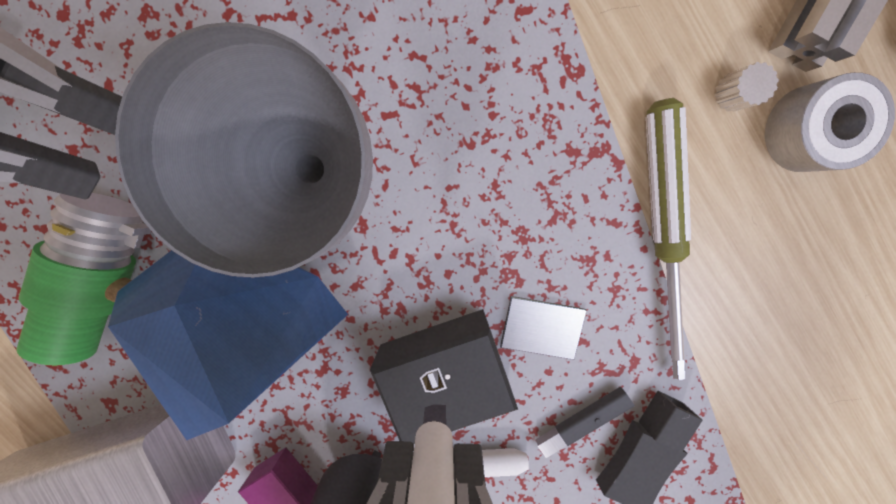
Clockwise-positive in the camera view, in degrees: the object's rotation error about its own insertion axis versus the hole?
22.2°
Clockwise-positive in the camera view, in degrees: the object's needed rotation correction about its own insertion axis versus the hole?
-22.2°
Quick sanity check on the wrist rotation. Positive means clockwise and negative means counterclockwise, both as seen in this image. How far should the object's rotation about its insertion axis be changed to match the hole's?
-22.2°
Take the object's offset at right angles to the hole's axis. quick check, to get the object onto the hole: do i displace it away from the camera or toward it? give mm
away from the camera, 3.0 mm
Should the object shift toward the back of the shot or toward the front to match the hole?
Toward the back
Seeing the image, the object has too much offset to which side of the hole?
The right
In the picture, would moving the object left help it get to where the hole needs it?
Yes
